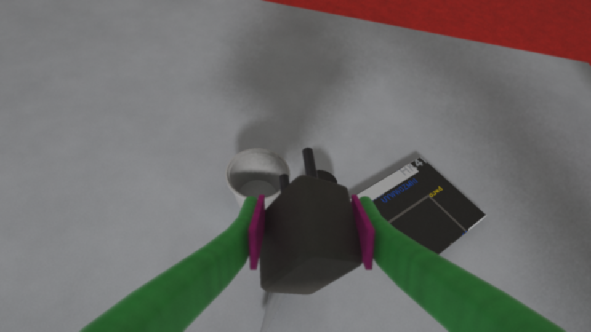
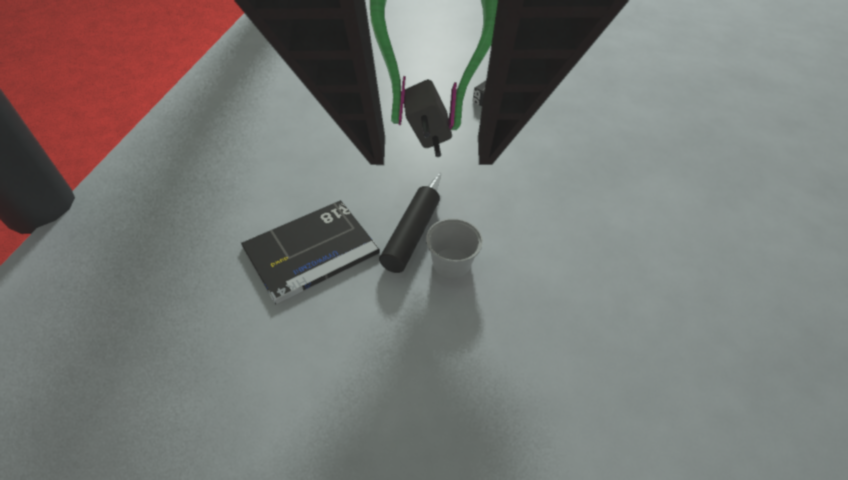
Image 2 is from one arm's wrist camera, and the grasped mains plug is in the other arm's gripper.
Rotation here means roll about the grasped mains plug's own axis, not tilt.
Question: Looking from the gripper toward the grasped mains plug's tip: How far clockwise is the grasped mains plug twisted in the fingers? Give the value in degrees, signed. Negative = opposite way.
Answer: 31
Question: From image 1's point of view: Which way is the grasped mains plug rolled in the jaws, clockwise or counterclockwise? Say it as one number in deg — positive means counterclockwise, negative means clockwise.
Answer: -31
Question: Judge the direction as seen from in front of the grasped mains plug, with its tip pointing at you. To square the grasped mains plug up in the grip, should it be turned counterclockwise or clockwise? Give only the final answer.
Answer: clockwise
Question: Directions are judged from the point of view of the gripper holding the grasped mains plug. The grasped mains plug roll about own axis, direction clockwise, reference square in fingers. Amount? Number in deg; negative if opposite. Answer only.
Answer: 31
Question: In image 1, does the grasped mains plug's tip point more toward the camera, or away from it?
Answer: away
